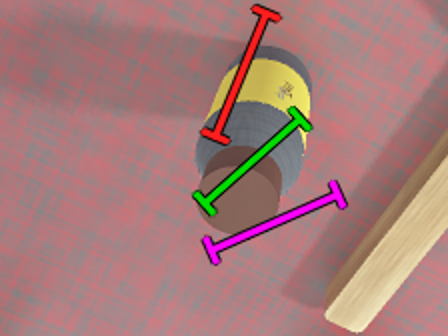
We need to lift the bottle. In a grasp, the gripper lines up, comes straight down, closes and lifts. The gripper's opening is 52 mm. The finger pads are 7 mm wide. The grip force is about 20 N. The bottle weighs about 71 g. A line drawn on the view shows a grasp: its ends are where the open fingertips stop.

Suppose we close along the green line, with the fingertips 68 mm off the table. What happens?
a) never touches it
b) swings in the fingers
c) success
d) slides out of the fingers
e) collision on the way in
c
